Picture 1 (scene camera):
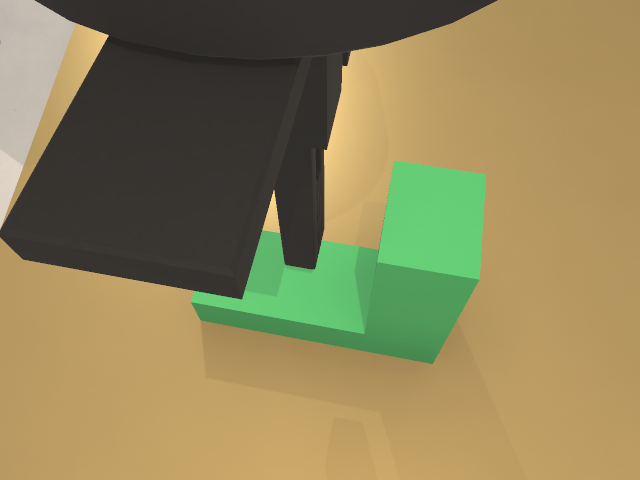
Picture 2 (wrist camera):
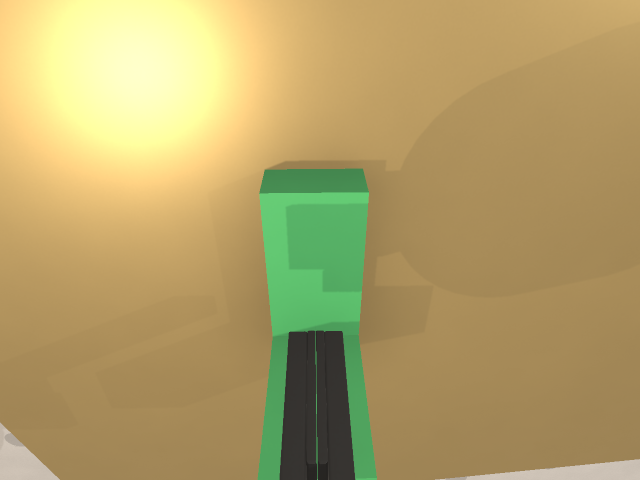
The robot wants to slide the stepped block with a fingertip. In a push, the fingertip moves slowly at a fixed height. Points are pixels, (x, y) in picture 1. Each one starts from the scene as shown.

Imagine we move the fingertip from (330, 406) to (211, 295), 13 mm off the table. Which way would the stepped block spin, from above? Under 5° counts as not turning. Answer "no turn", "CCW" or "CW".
CW

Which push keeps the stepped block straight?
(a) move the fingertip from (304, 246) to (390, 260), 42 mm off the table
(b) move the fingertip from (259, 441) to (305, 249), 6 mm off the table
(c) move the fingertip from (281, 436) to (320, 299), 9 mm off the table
(a)
